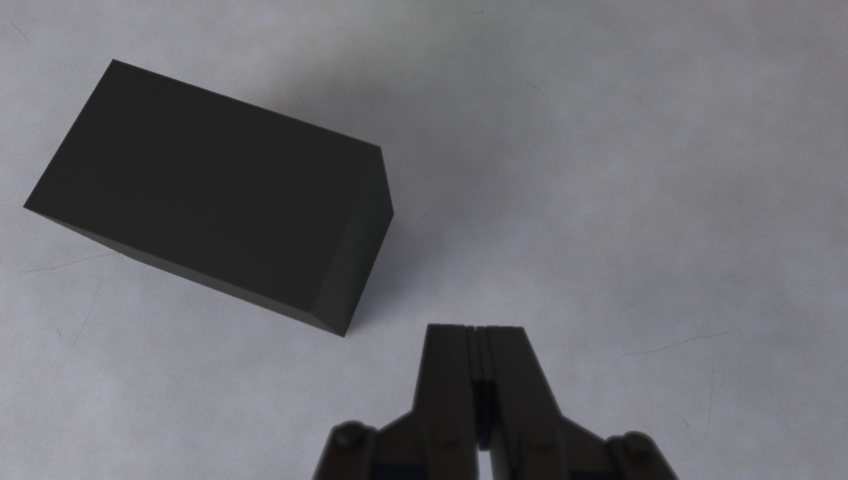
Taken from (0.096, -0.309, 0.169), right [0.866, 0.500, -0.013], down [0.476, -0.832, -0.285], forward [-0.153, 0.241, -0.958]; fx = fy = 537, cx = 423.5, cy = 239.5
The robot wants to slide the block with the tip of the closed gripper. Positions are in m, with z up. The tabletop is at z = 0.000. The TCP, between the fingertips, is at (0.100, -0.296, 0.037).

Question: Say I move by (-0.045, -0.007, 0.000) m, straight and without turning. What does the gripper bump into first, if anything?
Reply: The block

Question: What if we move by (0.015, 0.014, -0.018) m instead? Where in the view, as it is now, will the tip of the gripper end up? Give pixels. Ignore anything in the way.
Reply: (540, 345)

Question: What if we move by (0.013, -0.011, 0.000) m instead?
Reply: (501, 427)

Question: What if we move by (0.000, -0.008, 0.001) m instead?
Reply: (458, 386)

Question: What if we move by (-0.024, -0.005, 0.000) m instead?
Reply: (377, 328)

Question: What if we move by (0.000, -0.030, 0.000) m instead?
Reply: (410, 475)

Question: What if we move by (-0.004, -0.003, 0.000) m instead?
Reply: (452, 360)
